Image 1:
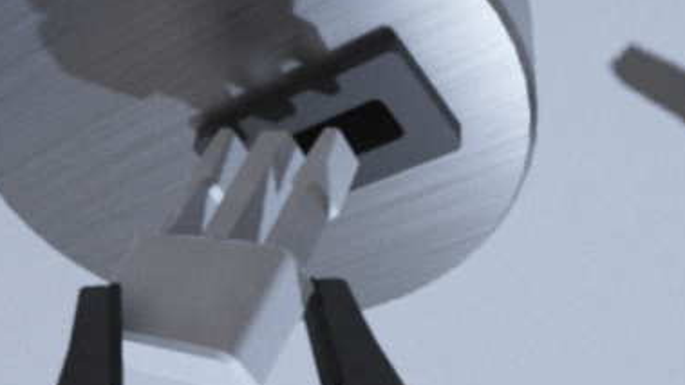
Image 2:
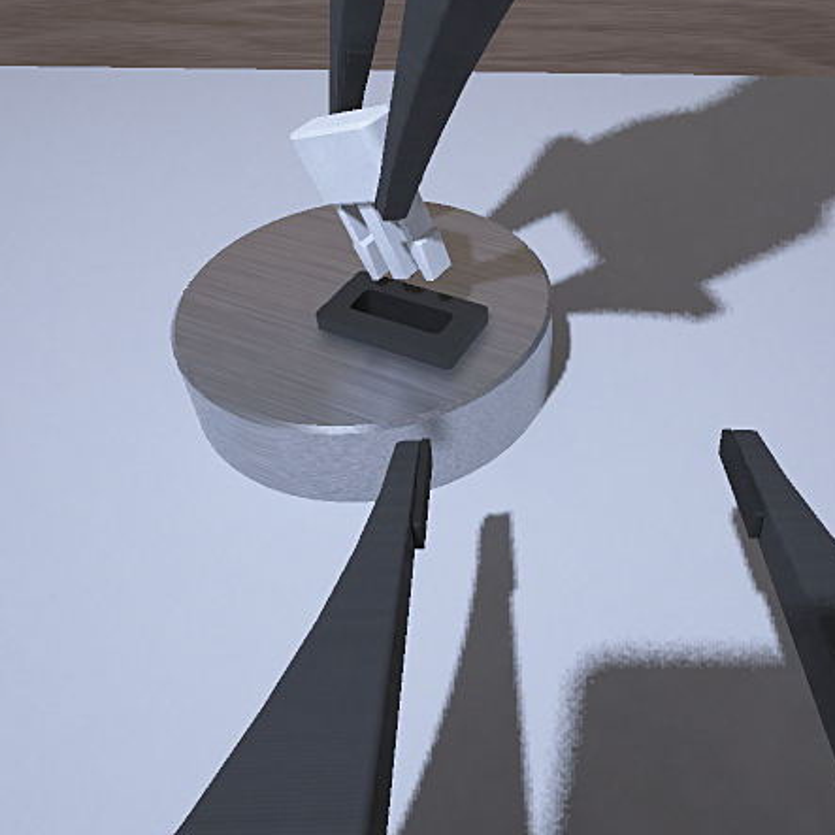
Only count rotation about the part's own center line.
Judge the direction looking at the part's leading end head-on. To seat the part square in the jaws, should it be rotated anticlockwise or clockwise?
Anticlockwise
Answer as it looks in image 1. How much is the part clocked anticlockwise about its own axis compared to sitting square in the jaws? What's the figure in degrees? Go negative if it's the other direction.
+35.9
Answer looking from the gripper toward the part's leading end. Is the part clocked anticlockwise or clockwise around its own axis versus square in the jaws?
Anticlockwise
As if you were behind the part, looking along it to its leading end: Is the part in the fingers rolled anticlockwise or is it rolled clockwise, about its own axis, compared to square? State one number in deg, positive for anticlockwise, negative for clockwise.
+35.9
